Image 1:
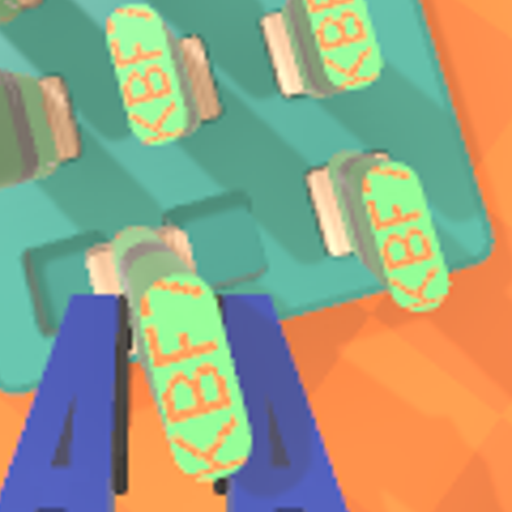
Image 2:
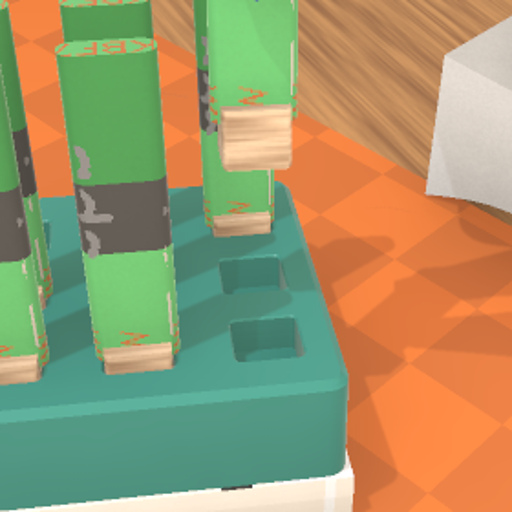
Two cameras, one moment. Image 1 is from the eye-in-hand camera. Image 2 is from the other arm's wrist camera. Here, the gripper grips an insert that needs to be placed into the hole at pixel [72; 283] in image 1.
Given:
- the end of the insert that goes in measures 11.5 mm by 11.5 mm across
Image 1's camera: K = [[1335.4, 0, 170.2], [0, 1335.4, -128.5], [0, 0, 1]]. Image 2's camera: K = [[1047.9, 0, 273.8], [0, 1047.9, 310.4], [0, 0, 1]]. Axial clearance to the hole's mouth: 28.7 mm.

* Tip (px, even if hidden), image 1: [142, 284]
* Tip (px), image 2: [254, 159]
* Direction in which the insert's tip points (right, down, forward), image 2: [0.00, 0.88, 0.47]

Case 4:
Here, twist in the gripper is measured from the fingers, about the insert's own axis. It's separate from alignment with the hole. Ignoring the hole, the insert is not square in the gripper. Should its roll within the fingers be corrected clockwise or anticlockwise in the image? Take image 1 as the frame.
Clockwise

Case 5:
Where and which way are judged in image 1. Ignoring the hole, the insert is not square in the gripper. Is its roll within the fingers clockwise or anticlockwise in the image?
Anticlockwise
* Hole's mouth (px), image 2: [266, 337]
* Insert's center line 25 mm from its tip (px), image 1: [158, 311]
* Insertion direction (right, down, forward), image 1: [0.05, 0.18, 0.98]

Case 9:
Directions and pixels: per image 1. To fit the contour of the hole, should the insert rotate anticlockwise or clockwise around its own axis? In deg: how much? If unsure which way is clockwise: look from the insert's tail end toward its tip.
1° anticlockwise
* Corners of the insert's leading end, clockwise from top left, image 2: [219, 149], [281, 147], [290, 168], [224, 171]
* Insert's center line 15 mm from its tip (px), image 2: [253, 71]

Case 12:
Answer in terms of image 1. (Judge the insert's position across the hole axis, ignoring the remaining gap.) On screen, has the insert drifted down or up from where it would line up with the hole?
Up
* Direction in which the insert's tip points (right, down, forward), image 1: [-0.08, 0.19, 0.98]
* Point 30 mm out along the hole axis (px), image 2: [264, 186]
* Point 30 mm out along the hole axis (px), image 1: [41, 314]

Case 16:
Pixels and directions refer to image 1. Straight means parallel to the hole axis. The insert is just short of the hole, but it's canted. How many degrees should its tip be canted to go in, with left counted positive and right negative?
-8°

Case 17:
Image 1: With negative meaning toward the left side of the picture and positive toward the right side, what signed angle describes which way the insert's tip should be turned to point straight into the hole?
+8°

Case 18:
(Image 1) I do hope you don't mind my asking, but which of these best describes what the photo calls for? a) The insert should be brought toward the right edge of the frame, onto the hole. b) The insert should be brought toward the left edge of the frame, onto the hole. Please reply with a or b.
b
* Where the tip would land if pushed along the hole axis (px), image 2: [257, 298]

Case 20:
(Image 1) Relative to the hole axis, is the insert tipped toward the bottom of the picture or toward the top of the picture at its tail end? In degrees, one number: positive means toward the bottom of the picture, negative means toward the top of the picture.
-1
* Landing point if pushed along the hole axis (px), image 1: [157, 259]
